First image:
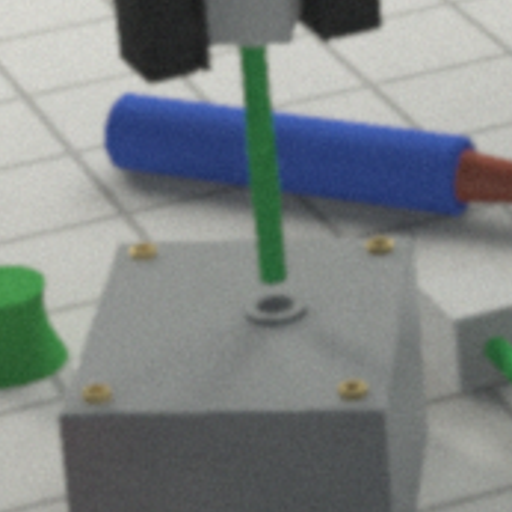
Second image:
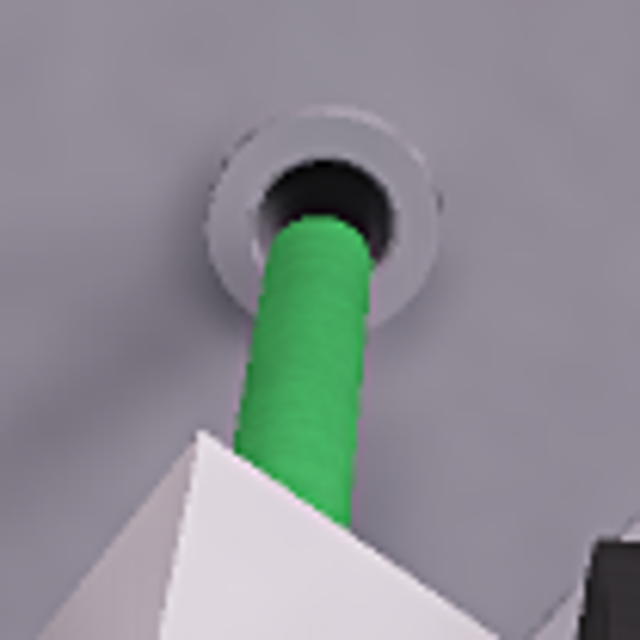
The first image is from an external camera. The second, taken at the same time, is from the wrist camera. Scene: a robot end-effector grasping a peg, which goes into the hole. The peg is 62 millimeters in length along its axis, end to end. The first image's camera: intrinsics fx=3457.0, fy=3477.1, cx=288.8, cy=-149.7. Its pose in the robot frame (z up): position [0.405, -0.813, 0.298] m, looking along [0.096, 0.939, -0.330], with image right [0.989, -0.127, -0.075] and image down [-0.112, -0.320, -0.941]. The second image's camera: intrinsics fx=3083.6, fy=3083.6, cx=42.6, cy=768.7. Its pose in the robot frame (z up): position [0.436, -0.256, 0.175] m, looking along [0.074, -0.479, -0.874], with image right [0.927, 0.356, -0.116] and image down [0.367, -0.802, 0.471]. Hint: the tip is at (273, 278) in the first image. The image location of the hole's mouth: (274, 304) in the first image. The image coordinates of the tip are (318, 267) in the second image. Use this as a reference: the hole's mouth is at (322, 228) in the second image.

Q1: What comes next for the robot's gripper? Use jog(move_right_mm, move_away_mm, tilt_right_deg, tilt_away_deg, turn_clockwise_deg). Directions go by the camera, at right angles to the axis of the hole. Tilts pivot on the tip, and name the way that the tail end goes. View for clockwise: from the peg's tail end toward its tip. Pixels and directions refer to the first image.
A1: jog(-0.1, 0.2, 0, 0, 0)
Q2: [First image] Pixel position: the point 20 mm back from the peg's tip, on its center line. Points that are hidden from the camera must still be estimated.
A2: (263, 167)
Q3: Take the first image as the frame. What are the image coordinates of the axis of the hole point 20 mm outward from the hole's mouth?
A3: (265, 193)
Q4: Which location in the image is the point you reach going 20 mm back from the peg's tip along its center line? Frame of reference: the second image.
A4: (295, 439)
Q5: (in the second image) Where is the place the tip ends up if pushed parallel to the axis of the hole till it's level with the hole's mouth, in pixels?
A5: (322, 233)
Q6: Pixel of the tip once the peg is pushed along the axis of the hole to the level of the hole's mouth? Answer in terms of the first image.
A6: (275, 304)
